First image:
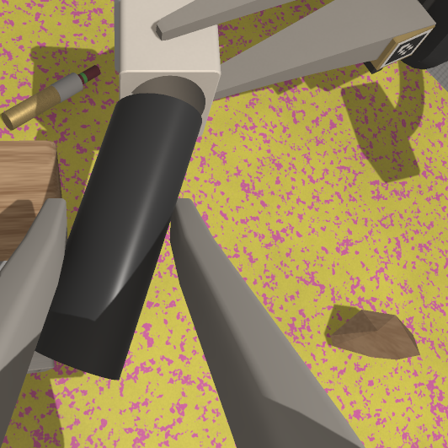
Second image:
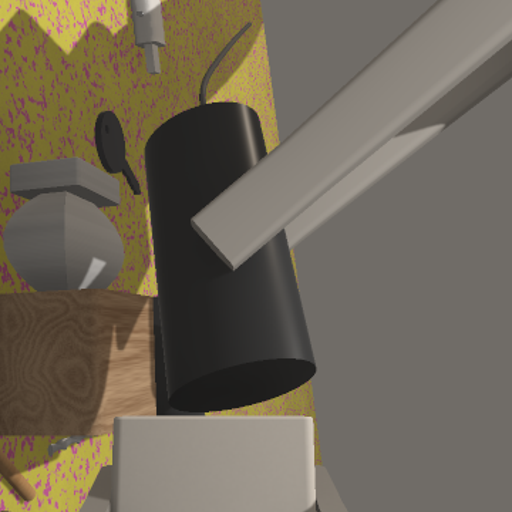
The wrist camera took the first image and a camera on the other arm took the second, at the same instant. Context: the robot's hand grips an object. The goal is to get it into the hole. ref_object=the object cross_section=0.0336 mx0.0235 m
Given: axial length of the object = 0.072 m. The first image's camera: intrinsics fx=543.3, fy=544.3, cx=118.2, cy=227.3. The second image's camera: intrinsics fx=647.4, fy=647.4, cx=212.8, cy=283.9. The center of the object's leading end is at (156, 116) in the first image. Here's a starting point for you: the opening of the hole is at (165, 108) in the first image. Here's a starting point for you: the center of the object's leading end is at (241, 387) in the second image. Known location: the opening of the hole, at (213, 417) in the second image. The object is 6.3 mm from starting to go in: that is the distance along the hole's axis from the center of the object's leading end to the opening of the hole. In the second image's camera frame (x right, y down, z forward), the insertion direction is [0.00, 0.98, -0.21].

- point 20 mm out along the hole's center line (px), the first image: (166, 169)
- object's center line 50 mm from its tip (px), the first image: (100, 282)
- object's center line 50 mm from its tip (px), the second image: (211, 203)
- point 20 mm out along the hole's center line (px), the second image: (213, 321)
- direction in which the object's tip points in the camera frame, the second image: [0.13, 0.85, -0.51]
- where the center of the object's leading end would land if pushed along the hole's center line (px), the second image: (241, 417)
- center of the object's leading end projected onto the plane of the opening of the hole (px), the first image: (156, 97)
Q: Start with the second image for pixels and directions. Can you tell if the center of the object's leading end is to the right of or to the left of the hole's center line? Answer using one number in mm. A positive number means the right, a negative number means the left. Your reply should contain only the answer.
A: +6
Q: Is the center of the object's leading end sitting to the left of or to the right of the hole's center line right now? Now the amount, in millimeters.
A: right, 6 mm
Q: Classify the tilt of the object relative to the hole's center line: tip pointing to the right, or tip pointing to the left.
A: right
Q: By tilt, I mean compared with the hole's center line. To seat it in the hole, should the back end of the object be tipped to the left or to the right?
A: right
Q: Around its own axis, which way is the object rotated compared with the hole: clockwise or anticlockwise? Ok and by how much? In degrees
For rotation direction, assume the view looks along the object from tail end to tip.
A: clockwise, 27°
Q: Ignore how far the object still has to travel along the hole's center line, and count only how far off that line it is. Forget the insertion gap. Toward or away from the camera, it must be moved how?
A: Toward the camera
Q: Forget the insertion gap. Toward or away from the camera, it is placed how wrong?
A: Too far away from the camera
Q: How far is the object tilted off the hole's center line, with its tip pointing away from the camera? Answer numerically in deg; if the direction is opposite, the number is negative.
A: -18
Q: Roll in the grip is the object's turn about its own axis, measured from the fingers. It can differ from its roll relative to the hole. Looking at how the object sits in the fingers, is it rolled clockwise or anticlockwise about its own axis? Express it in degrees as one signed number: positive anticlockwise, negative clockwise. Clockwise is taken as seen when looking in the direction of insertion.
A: -25
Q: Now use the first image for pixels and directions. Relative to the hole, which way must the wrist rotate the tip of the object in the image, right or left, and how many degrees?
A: Left, 19 degrees
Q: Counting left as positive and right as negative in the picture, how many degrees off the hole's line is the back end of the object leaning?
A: 19°
